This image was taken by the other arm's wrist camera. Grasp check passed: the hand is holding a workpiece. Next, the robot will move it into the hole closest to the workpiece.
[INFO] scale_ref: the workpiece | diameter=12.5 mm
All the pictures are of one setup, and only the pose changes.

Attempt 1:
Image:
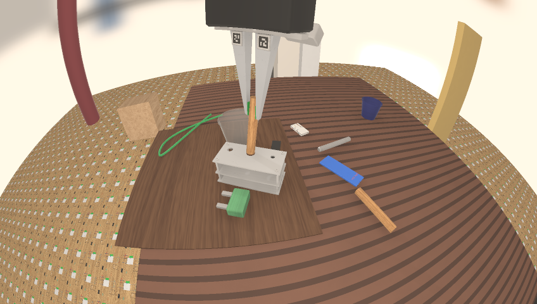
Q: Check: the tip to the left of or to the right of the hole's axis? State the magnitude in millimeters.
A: 0 mm
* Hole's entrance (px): (250, 152)

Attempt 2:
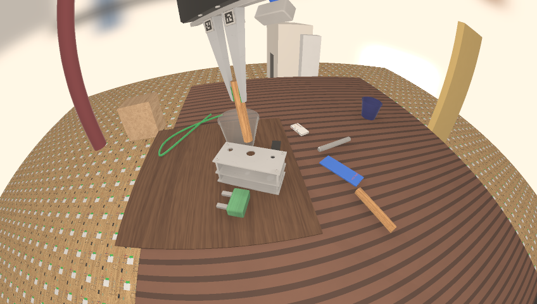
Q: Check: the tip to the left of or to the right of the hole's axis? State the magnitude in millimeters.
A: 2 mm left
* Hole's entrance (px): (250, 152)

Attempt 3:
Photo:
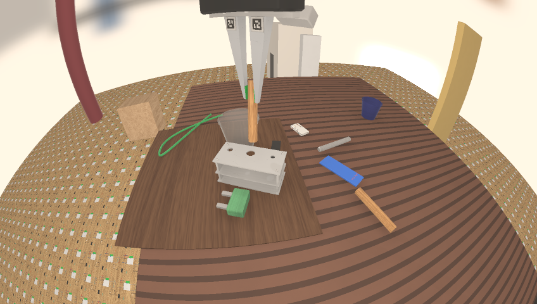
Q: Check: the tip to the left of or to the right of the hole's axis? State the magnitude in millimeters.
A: 4 mm right
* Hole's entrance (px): (250, 152)

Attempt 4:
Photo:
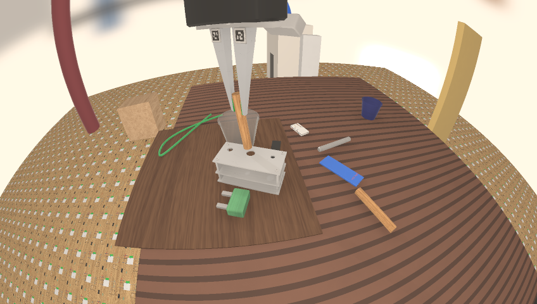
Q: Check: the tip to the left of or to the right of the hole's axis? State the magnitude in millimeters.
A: 3 mm left
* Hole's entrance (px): (250, 152)
